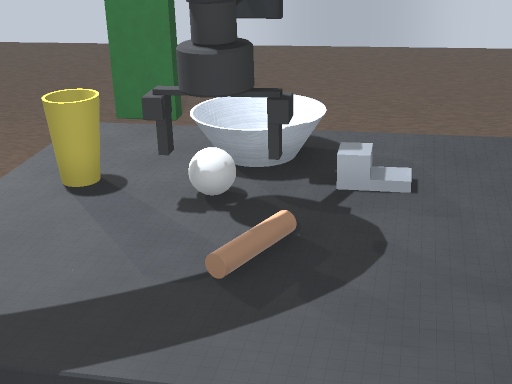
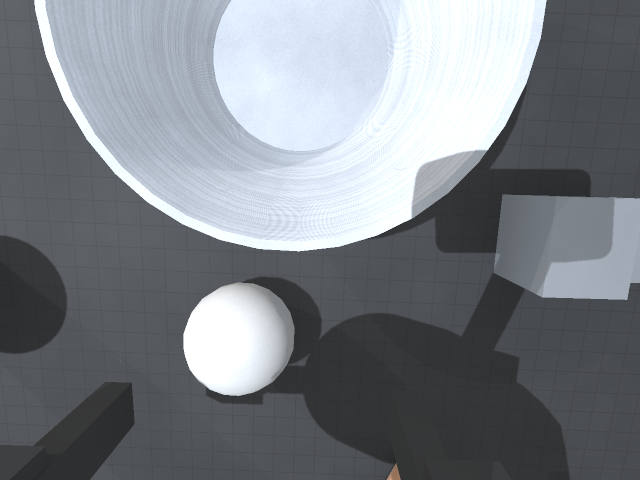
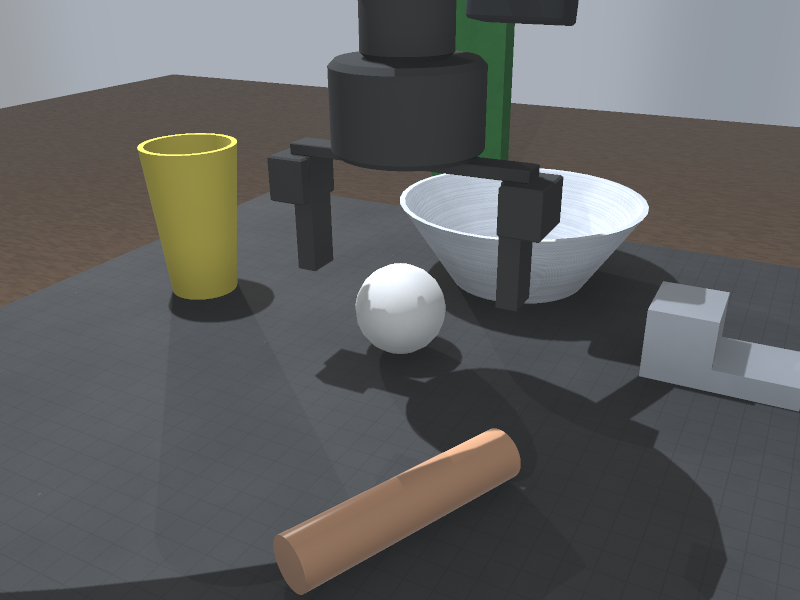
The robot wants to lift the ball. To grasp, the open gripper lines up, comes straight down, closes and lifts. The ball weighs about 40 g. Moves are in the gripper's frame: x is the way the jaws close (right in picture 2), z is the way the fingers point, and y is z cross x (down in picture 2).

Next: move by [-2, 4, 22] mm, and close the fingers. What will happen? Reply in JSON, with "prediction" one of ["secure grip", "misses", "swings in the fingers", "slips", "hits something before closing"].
{"prediction": "slips"}

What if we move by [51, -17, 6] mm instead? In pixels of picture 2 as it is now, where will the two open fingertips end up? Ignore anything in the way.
[262, 360] and [513, 367]

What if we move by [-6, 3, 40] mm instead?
[165, 358] and [362, 364]

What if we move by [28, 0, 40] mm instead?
[229, 355] and [426, 361]

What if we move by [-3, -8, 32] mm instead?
[162, 346] and [370, 353]

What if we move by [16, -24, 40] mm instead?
[205, 310] and [407, 316]

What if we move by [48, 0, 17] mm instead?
[259, 382] and [487, 389]

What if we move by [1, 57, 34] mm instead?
[179, 459] and [373, 465]

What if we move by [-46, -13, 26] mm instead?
[67, 340] and [284, 347]
